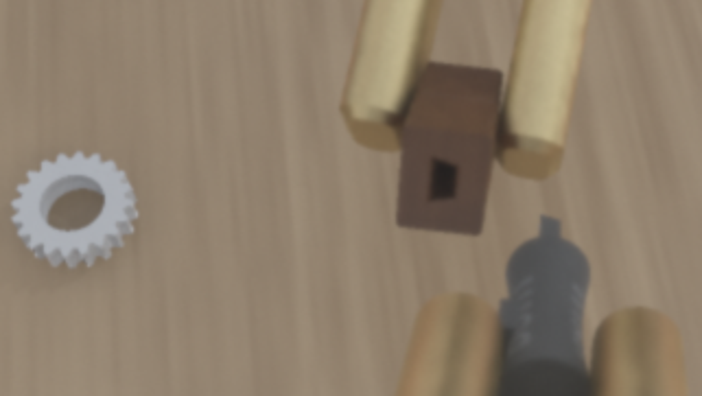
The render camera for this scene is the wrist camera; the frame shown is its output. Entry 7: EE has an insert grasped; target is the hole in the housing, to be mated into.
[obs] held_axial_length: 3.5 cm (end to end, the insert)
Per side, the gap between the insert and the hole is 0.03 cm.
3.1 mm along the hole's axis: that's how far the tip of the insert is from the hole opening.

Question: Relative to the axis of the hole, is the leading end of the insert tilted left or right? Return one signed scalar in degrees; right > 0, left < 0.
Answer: -1
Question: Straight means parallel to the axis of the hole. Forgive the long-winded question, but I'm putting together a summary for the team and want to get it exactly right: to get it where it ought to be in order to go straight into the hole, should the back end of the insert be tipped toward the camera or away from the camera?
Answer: Toward
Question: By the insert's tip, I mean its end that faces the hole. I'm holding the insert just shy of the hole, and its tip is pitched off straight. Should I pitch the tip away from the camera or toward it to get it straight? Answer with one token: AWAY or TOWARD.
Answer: AWAY
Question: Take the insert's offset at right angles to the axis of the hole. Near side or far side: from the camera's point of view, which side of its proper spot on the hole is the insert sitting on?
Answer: Far side
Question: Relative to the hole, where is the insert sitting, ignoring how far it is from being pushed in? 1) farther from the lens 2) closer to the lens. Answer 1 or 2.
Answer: 1
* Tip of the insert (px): [549, 233]
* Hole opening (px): [443, 181]
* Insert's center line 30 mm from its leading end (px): [545, 372]
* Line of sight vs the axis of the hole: 26 deg
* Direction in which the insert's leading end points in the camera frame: [0.01, -0.42, 0.91]
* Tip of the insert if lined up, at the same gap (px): [440, 192]
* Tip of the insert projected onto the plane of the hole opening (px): [550, 221]
